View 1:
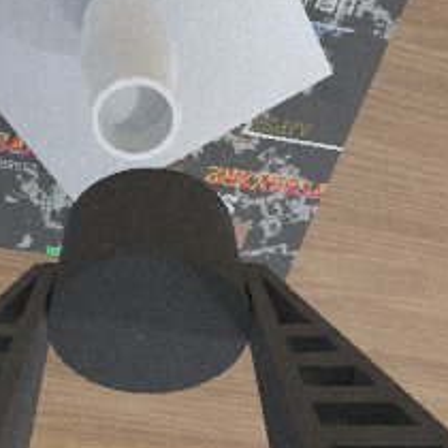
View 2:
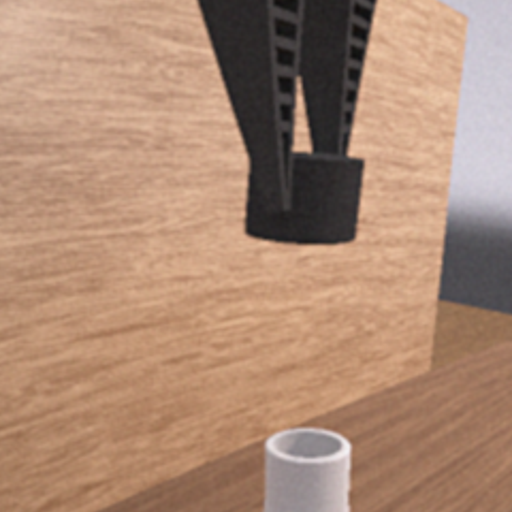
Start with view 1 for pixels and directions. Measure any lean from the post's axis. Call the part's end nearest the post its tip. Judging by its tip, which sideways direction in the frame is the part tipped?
Right
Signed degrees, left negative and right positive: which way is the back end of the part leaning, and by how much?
-4°
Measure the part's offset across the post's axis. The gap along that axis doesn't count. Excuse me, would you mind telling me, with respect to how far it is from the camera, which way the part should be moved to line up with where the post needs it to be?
Farther from the camera
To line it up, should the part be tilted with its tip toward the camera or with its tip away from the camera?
Tilt it 3° with its tip away from the camera.
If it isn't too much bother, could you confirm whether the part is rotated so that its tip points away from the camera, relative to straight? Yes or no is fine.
No
